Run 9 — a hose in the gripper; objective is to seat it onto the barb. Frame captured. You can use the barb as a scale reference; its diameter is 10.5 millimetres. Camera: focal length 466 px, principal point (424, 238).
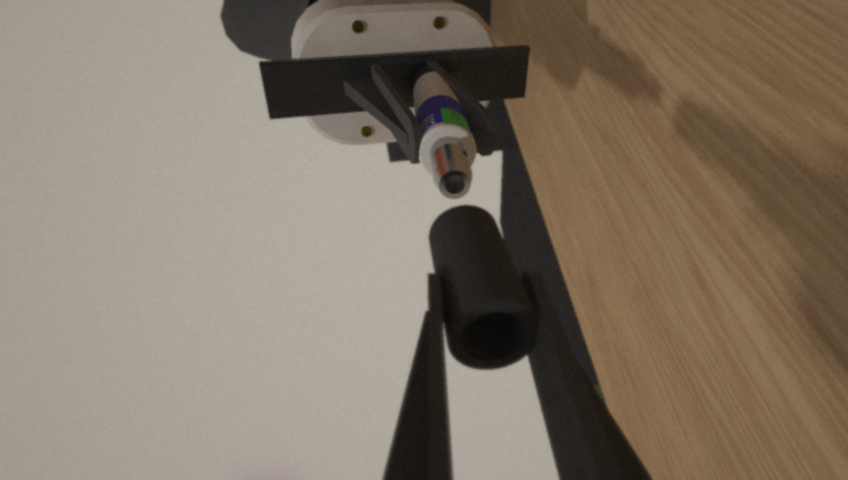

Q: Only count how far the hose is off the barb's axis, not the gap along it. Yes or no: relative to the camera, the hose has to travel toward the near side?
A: Yes

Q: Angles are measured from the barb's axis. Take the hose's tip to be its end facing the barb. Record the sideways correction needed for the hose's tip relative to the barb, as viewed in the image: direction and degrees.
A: Right, 2°

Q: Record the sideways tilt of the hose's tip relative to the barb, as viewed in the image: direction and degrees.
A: Left, 2°

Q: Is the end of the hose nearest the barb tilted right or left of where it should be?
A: left
